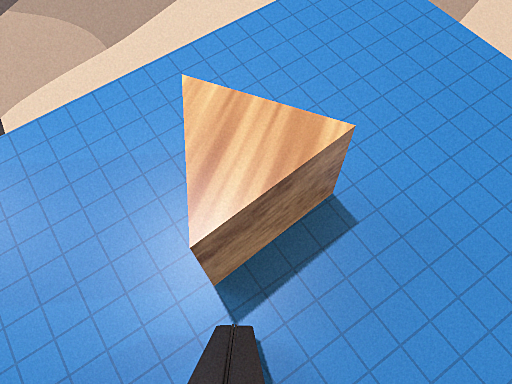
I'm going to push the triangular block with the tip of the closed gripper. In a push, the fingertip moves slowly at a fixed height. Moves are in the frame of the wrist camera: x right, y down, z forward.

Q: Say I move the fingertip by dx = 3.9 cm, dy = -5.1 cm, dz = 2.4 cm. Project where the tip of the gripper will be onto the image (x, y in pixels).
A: (348, 161)

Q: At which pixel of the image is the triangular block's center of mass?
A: (247, 178)

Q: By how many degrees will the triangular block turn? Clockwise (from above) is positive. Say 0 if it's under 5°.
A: -10

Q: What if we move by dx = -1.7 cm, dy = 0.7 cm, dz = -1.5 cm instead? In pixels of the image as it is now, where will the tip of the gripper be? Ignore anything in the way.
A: (160, 381)
